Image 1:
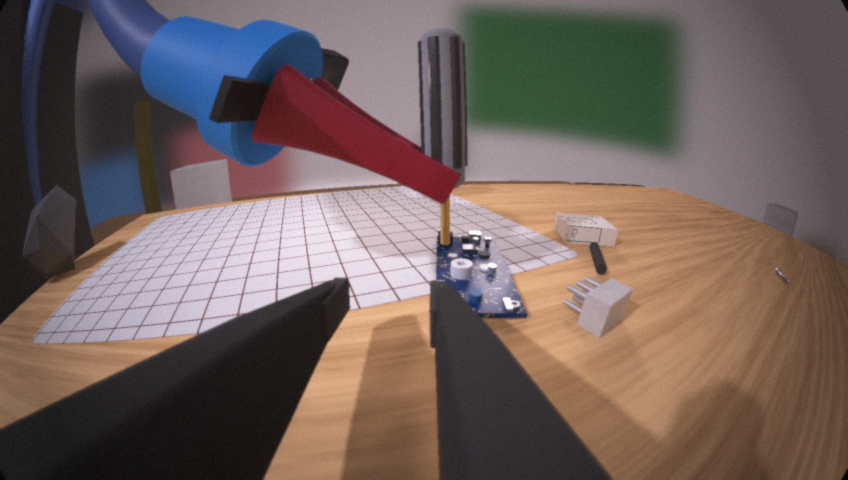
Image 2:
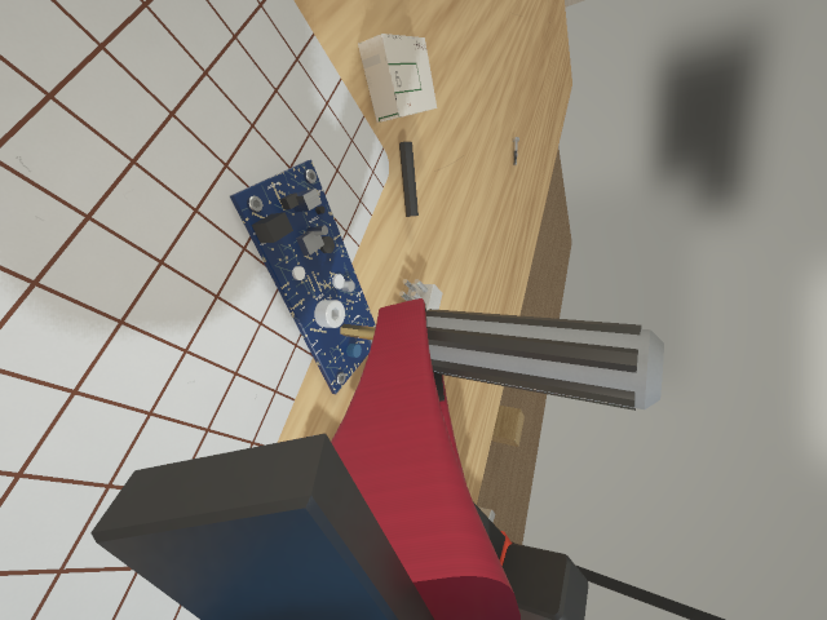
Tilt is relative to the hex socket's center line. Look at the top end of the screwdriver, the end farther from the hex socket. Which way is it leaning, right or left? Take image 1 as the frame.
Left
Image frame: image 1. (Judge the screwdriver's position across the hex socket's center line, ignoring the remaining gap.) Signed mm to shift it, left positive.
-9.4 mm
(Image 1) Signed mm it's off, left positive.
9.4 mm
